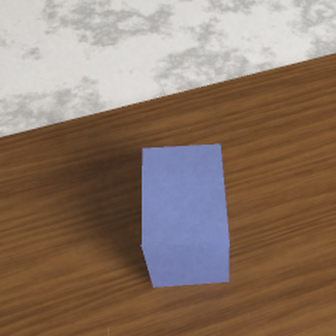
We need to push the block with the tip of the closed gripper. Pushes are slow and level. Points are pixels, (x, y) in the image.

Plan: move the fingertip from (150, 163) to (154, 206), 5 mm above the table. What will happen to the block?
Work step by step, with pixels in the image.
In the image, it goes mostly down.
The center of mass is at (186, 216). Projected to the push's height, it's at (188, 233).
The push's line passes left of the center of mass.
Pushing down, left of the center of mass, turns it counterclockwise.
Answer: It slides, and turns counterclockwise by about 15° (seen from above).
